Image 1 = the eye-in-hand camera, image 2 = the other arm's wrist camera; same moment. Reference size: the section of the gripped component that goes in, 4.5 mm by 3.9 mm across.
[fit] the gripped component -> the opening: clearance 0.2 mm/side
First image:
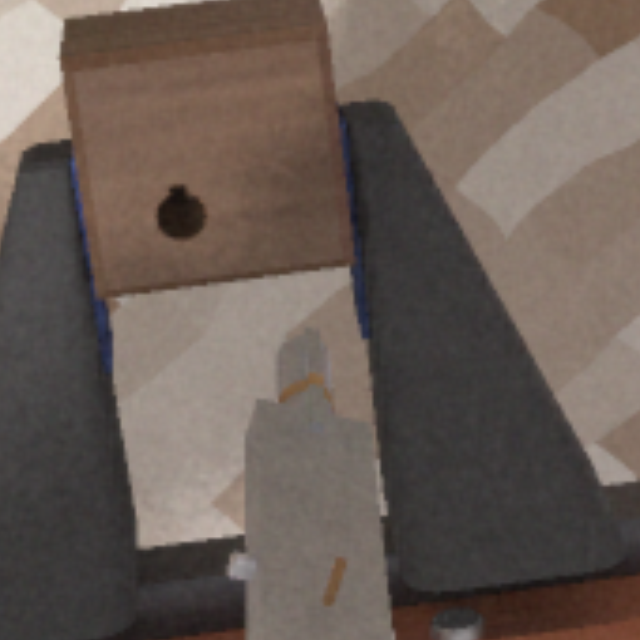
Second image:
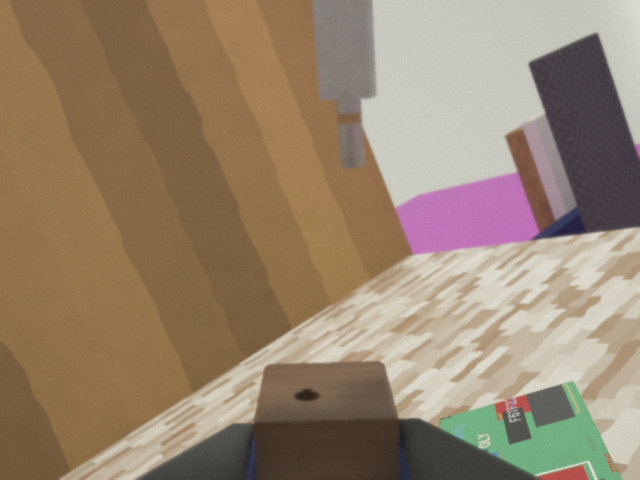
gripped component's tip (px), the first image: (302, 357)
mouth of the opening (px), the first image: (181, 216)
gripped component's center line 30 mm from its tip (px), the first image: (316, 593)
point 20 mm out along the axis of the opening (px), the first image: (185, 292)
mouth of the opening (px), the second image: (306, 395)
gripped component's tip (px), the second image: (352, 165)
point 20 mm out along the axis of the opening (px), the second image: (303, 281)
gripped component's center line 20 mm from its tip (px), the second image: (344, 32)
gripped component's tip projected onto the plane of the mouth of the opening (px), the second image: (356, 392)
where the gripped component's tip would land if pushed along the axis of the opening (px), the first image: (276, 200)
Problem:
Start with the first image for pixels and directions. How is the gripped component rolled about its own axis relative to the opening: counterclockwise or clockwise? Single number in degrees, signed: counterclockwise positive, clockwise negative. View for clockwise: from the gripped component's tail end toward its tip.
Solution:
-22
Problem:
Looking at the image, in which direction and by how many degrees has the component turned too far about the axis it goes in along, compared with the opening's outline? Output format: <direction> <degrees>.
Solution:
clockwise 22
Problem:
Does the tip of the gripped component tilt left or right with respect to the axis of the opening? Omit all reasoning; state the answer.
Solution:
right
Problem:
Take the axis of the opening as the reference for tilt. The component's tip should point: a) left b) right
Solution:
a
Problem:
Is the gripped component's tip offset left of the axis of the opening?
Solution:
no
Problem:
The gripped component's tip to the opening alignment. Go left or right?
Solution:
left
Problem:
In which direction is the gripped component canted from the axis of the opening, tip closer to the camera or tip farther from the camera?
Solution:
closer
